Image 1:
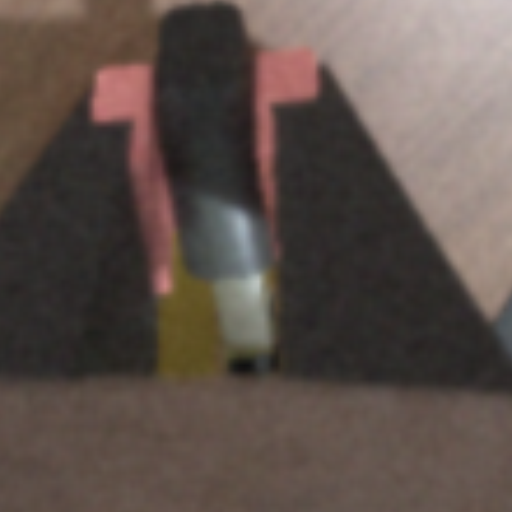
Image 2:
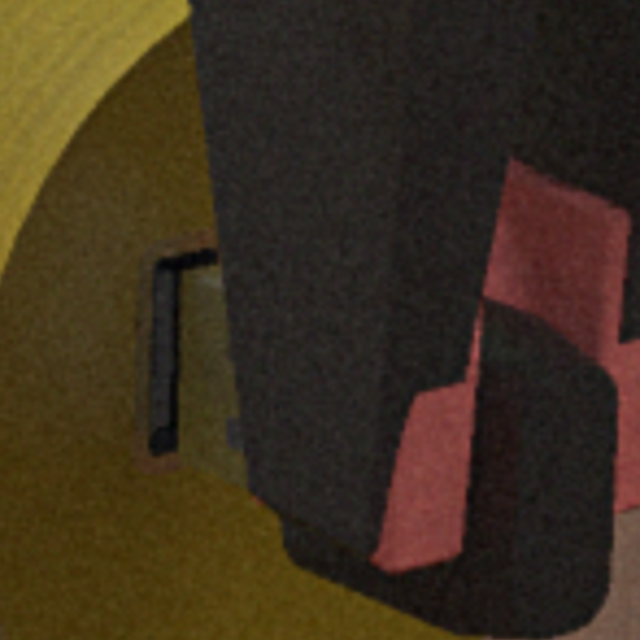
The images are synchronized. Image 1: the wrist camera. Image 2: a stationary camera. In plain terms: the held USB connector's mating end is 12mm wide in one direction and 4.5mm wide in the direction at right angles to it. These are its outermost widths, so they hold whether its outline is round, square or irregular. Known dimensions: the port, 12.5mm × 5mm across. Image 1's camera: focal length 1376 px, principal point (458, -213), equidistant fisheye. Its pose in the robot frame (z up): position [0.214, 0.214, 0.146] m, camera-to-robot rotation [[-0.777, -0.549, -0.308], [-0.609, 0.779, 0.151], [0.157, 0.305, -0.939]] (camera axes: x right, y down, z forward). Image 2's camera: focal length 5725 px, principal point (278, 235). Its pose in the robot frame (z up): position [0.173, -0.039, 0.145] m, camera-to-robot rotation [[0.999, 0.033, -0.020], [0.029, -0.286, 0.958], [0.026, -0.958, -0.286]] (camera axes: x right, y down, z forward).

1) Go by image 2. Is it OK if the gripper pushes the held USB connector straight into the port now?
Yes. It's lined up and straight, so guide it straight in.
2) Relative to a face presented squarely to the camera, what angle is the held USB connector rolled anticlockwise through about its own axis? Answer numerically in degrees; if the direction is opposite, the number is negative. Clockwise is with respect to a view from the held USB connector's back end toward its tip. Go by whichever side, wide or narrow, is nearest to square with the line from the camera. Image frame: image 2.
27
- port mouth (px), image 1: (252, 334)
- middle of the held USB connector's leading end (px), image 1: (248, 318)
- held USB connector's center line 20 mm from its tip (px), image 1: (218, 153)
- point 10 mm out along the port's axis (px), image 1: (237, 257)
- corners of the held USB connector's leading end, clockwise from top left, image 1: (225, 284), (268, 279), (273, 355), (227, 360)
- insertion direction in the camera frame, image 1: [0.06, 0.95, 0.32]
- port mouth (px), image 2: (182, 351)
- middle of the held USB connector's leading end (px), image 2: (206, 360)
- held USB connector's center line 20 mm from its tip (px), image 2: (427, 448)
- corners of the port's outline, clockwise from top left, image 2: (152, 259), (217, 245), (212, 442), (148, 458)
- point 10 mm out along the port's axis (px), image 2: (289, 394)
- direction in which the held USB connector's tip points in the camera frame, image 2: [-0.64, -0.24, 0.73]
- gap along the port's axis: 2.2 mm
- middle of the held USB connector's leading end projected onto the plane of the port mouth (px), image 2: (183, 351)
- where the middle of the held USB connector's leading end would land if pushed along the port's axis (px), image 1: (251, 334)
